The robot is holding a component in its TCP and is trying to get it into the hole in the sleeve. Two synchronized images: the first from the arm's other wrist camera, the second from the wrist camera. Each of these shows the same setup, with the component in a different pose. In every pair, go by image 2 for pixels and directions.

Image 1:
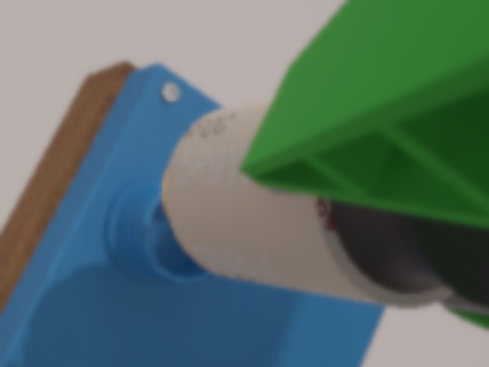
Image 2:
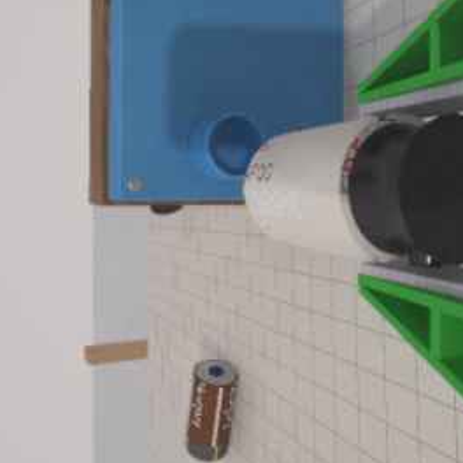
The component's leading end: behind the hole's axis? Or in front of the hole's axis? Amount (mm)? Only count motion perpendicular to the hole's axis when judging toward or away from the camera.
In front, 3.3 mm
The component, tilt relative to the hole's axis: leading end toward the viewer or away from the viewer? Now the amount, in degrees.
0 degrees
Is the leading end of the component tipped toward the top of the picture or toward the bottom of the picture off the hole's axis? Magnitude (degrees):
0 degrees

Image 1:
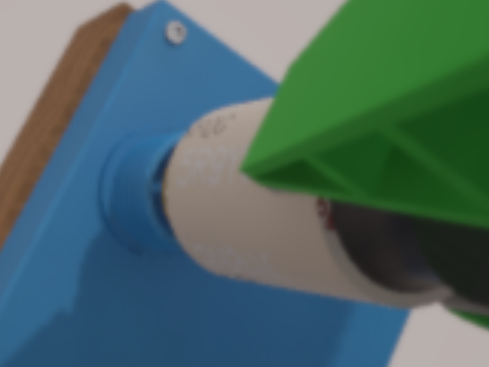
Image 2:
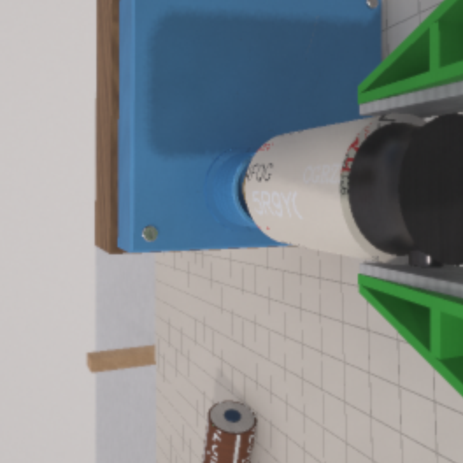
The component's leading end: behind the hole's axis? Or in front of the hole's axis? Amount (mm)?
0.0 mm
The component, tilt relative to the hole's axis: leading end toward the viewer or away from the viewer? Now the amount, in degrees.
0 degrees
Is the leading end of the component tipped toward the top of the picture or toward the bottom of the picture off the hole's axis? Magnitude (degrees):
0 degrees

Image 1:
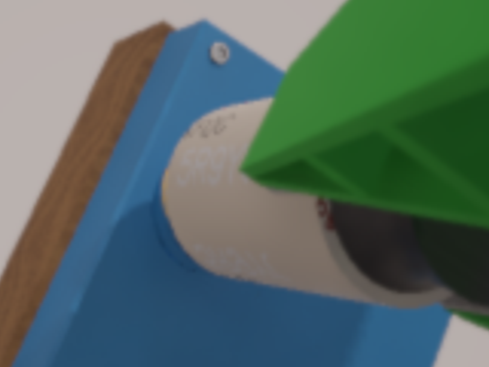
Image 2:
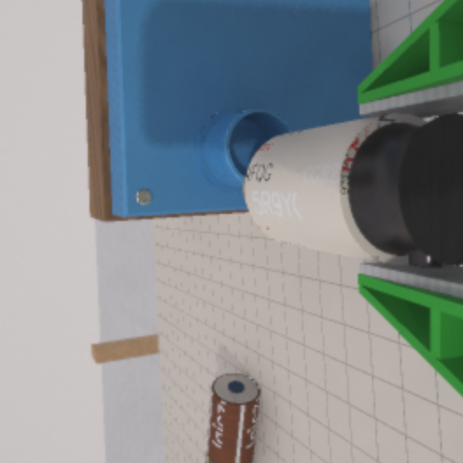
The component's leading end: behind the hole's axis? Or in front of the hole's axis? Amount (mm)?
Behind, 1.5 mm
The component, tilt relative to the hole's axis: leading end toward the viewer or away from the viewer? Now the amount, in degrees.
0 degrees
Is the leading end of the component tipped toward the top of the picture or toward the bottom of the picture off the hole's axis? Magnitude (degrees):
0 degrees

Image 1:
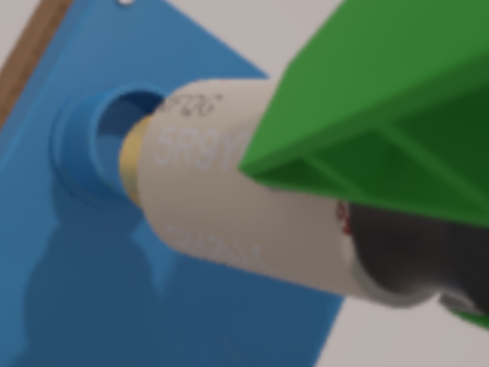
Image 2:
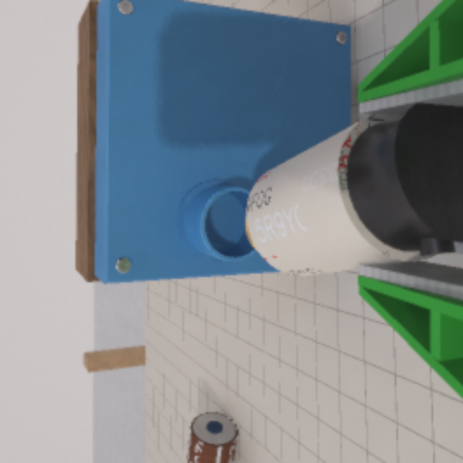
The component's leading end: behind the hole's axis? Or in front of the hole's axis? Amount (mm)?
Behind, 5.4 mm
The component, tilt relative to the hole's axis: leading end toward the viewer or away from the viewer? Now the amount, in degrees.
Away, 2 degrees
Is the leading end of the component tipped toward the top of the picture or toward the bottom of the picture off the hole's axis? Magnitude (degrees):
Down, 13 degrees
